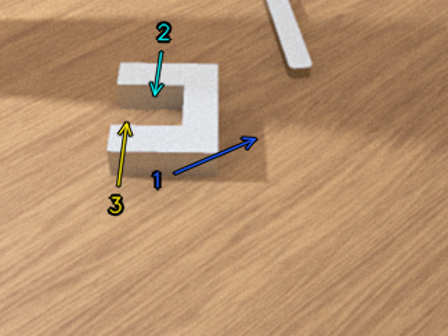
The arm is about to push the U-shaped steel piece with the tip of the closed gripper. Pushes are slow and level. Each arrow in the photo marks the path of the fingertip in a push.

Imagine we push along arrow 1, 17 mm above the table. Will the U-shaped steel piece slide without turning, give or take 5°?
No
